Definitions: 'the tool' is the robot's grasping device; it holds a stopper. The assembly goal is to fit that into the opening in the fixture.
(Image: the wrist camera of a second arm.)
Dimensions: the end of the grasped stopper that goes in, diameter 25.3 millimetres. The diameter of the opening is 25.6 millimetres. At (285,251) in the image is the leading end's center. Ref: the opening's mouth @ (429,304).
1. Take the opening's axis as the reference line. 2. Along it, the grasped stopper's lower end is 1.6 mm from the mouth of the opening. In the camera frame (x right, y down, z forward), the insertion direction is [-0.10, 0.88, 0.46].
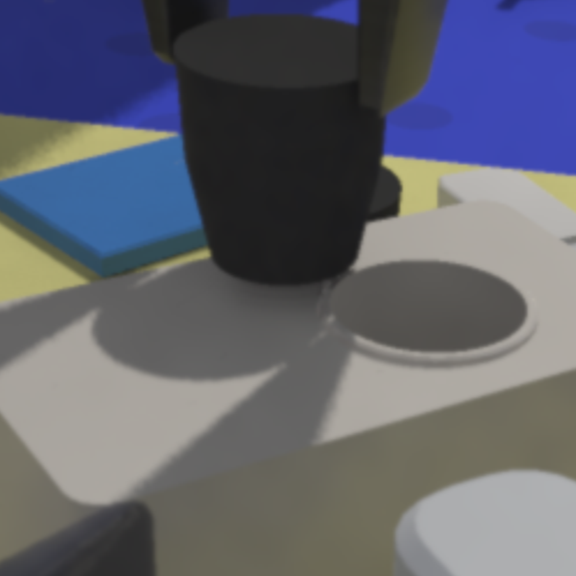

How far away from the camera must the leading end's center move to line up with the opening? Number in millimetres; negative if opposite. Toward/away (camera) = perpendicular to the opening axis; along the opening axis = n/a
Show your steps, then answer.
Leading end at (285,251), opening at (429,304)
Gap along the axis ≈ 1.6 mm
Pushed straight in, it lands at (285,262)
Its miss has a component of 35.8 px away from the camera
Scale that way ≈ 3.5 px/mm
Offset = 35.8 / 3.5 = 10.2 mm
So: -10.2
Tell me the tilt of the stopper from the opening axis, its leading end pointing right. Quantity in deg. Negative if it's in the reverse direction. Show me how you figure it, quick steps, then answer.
Leading end at (285,251)
20 mm back along its center line: (284,110)
If it were straight, that would be at (287,110)
The difference has a component of 3.0 px left
At about 8.0 px/mm, that's 3.0 / 8.0 = 0.4 mm
Its rear end leans asin(0.4 / 20) = 1° that way, so its leading end points right
So: +1
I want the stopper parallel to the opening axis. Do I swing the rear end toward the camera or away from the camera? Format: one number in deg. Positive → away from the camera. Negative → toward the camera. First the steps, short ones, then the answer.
If it were straight, the stopper would be seen about 64° from end-on
It's seen about 63° from end-on
Its rear end leans 64 - 63 = 1° toward the camera, so its leading end points away from the camera
So: +1
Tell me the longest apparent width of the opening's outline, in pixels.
198 px
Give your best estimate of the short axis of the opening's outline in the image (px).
92 px
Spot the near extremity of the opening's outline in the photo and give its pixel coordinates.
(431,352)
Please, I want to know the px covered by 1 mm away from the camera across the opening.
3.6
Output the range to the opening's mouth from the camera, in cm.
22.0 cm
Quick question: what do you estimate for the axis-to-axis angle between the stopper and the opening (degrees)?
1°
